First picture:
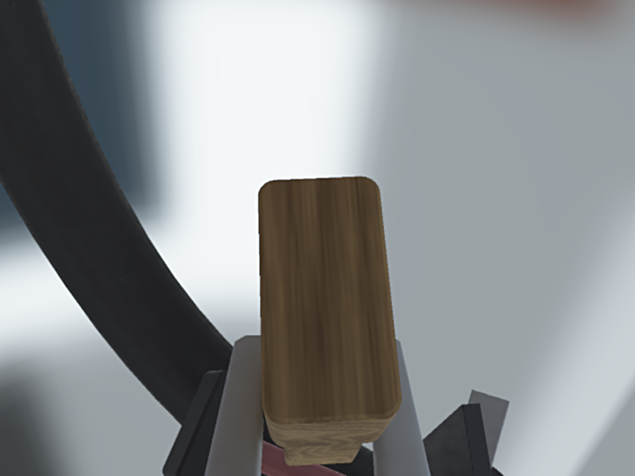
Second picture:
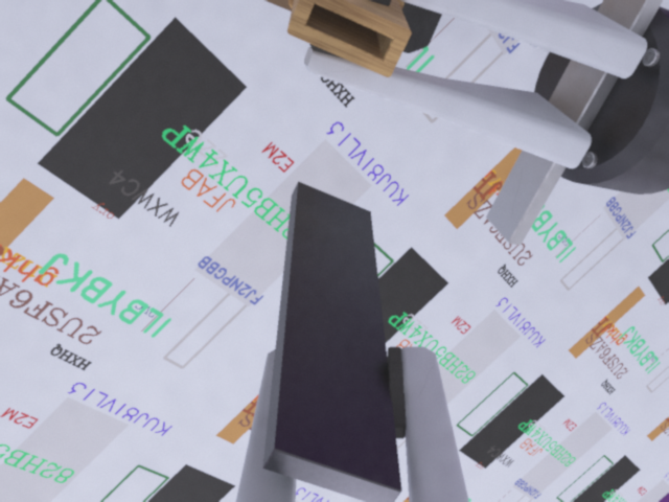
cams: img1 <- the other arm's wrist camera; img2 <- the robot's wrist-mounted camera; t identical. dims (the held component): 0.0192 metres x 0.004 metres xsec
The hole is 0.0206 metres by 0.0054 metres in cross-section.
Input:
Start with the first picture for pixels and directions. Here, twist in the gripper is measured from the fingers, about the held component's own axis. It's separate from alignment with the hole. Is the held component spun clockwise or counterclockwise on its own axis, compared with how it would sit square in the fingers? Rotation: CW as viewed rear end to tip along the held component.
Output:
clockwise
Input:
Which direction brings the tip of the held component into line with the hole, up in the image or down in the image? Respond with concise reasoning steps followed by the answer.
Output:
Tip at (478, 448), hole at (315, 388)
Gap along the axis ≈ 19.8 mm
Pushed straight in, it lands at (503, 434)
Its miss has a component of 45.1 px down in the image
Scale that way ≈ 5.36 px/mm
Offset = 45.1 / 5.36 = 8.4 mm
Answer: up
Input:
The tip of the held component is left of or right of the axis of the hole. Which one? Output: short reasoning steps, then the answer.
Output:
Tip at (478, 448), hole at (315, 388)
Gap along the axis ≈ 19.8 mm
Pushed straight in, it lands at (503, 434)
Its miss has a component of 185.0 px right
Scale that way ≈ 5.26 px/mm
Offset = 185.0 / 5.26 = 35.2 mm
Answer: right
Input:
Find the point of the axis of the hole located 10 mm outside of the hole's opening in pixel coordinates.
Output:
(314, 399)
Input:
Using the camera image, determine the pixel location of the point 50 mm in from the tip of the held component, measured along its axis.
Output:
(436, 472)
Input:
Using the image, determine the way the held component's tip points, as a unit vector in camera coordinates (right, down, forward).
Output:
[0.02, -0.41, -0.91]
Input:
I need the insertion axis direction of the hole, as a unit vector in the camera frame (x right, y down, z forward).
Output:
[0.02, -0.41, -0.91]
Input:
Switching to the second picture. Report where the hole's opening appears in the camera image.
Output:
(349, 32)
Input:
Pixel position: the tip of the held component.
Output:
(331, 203)
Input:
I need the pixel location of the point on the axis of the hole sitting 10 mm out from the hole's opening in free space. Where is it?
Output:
(350, 42)
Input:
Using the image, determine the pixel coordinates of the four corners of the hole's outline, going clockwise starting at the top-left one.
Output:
(314, 3), (392, 39), (382, 59), (305, 25)
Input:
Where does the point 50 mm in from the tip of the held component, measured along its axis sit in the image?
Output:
(332, 322)
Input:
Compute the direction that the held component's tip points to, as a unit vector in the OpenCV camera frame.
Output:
[-0.01, -0.49, 0.87]
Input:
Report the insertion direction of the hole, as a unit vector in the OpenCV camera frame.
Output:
[-0.01, -0.49, 0.87]
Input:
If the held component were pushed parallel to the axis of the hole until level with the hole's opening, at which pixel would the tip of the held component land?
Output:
(331, 170)
